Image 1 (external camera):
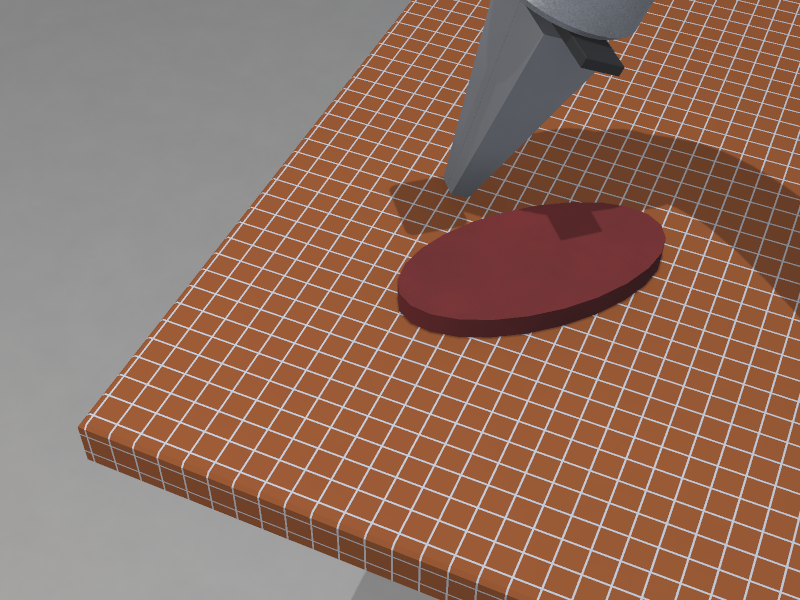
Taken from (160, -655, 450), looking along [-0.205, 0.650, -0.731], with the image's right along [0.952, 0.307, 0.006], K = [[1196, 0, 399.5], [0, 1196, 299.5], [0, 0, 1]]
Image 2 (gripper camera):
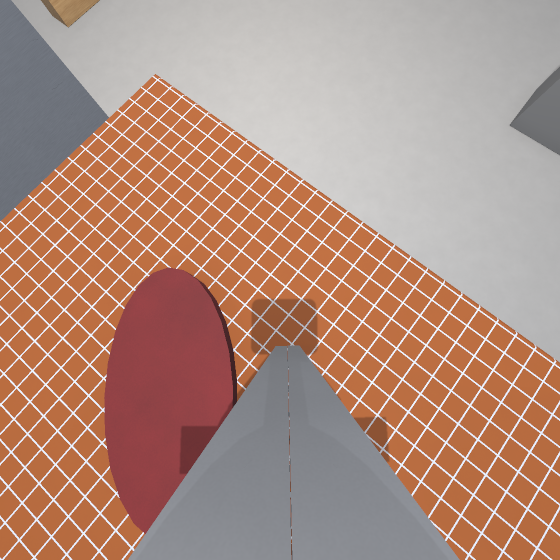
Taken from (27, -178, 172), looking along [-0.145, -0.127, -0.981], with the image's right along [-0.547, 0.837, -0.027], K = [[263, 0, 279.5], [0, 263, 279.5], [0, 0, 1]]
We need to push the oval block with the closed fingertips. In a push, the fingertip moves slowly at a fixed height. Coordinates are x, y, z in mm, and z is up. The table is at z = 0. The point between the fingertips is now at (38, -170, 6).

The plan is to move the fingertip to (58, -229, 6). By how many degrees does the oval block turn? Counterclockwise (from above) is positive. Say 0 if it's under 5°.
25

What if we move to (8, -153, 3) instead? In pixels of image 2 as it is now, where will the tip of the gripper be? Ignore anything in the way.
(337, 326)

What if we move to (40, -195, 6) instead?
(252, 333)

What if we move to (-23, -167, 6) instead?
(343, 273)
